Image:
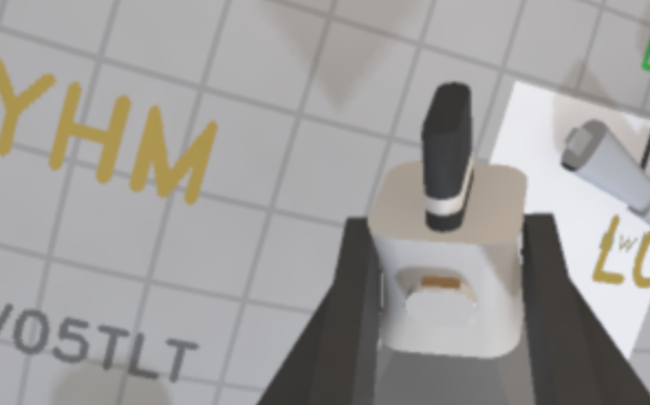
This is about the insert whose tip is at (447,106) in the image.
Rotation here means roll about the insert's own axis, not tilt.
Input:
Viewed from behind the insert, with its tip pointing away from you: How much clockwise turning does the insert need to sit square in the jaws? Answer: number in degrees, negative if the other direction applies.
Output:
9
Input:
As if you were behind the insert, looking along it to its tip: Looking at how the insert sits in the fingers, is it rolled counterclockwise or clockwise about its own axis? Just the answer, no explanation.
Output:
Counterclockwise
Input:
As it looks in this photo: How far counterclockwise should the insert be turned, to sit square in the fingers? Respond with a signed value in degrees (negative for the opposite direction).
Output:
9
